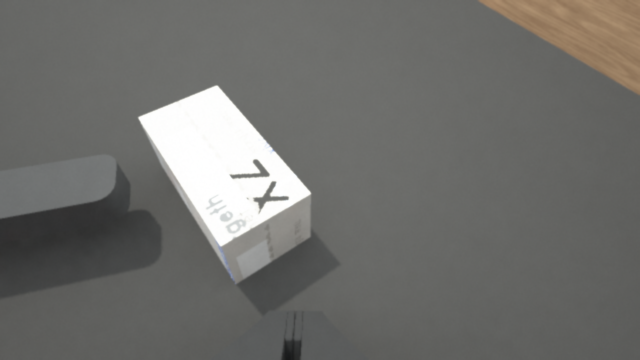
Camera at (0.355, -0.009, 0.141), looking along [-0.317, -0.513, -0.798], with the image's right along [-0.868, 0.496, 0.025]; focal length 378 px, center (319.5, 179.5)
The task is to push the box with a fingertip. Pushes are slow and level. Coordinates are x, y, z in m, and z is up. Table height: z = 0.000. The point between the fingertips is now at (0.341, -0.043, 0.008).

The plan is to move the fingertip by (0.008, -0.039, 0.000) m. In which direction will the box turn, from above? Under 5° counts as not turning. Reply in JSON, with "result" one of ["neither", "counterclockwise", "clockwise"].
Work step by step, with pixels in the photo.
The push goes from (295, 328) to (229, 248).
In the photo, it goes mostly up.
The center of mass is at (225, 178). Projected to the push's height, it's at (228, 188).
The push's line passes left of the center of mass.
Pushing up, left of the center of mass, turns it clockwise.
Answer: {"result": "clockwise"}
